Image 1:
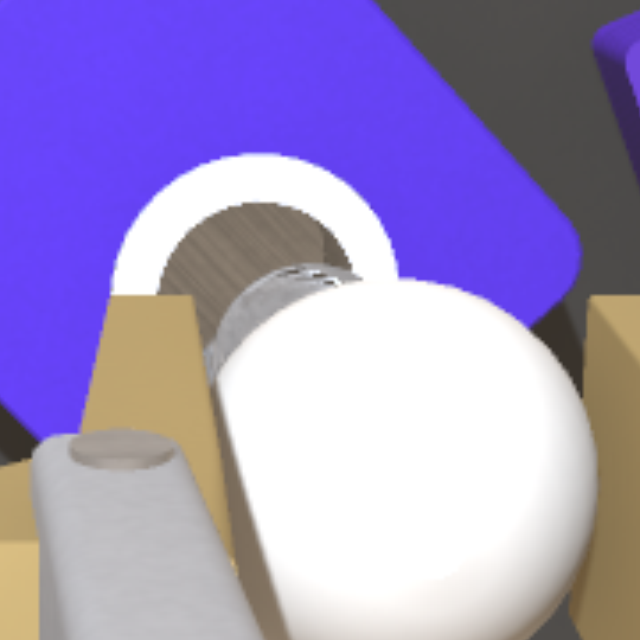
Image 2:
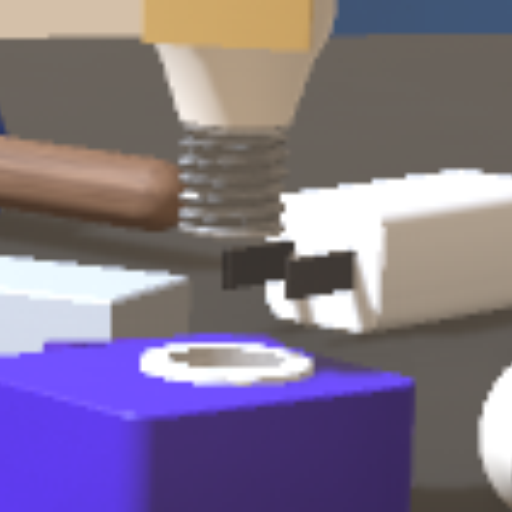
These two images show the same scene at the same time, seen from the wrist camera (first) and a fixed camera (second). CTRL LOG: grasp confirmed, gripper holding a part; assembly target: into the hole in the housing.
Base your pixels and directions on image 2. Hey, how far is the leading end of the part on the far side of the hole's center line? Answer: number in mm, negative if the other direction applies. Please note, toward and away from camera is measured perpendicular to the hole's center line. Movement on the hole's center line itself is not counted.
1.0
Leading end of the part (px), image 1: (306, 355)
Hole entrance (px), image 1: (257, 301)
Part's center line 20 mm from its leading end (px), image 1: (360, 437)
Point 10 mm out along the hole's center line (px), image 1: (277, 333)
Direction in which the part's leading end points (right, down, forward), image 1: [-0.09, -0.29, 0.95]
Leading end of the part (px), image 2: (231, 231)
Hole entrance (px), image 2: (226, 358)
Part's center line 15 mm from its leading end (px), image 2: (235, 112)
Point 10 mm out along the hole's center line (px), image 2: (229, 280)
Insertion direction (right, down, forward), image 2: [-0.04, 0.97, 0.26]
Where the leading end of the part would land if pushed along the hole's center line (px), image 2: (227, 357)
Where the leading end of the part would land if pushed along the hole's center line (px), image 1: (270, 301)
